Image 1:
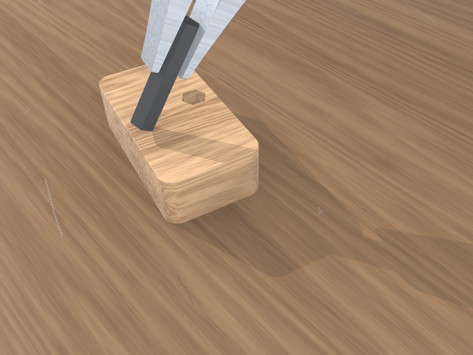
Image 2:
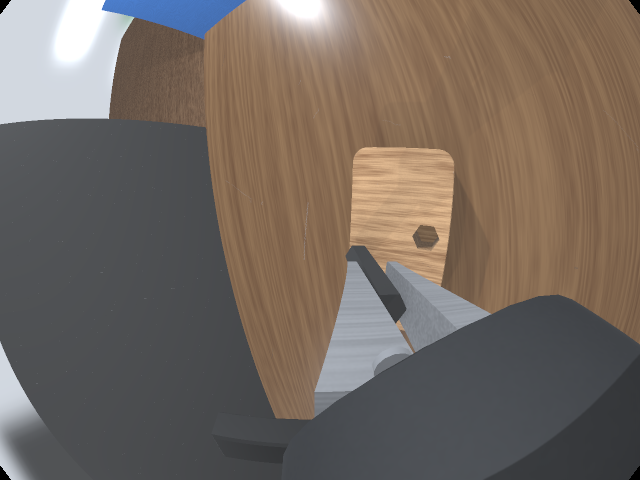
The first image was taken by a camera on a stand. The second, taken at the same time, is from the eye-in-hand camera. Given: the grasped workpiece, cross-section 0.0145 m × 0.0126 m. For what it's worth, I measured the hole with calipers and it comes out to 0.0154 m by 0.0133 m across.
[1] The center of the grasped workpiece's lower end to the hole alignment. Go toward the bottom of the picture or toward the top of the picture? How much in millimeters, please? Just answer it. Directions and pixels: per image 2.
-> Up, 13.6 mm
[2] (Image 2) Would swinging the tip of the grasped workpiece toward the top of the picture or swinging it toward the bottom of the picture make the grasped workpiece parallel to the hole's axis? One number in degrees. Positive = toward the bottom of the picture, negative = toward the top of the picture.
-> 2
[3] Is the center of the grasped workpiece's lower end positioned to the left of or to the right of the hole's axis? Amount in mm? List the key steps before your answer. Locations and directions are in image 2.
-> Tip at (357, 256), hole at (425, 237)
Gap along the axis ≈ 4.8 mm
Pushed straight in, it lands at (360, 254)
Its miss has a component of 64.6 px to the left
Scale that way ≈ 1.72 px/mm
Offset = 64.6 / 1.72 = 37.6 mm
Answer: Left, 37.6 mm
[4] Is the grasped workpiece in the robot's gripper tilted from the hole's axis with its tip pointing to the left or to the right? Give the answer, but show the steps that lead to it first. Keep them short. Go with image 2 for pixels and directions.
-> Tip at (357, 256)
50 mm back along its center line: (379, 296)
If it were straight, that would be at (314, 286)
The difference has a component of 60.7 px to the right
At about 2.4 px/mm, that's 60.7 / 2.4 = 25.3 mm
Its tail end leans asin(25.3 / 50) = 30° that way, so its tip points to the left
Answer: Left
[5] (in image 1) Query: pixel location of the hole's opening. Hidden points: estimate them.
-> (193, 97)
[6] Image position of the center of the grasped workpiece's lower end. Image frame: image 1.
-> (142, 124)
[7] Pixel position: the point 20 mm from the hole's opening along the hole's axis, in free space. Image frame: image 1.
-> (191, 67)
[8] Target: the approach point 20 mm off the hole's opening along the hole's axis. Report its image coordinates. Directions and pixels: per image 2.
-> (422, 245)
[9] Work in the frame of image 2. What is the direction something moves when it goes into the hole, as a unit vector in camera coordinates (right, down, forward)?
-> [0.48, -0.19, 0.86]
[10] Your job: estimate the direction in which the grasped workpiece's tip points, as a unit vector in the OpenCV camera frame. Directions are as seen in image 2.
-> [-0.03, -0.25, 0.97]
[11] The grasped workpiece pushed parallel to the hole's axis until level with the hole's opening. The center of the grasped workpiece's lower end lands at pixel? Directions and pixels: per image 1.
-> (143, 130)
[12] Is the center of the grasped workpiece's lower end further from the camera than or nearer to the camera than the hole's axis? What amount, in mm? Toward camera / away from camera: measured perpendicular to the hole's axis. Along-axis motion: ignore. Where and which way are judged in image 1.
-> Nearer, 25.8 mm
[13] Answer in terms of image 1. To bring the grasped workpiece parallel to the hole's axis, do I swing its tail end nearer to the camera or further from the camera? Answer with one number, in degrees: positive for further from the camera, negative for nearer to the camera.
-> -9
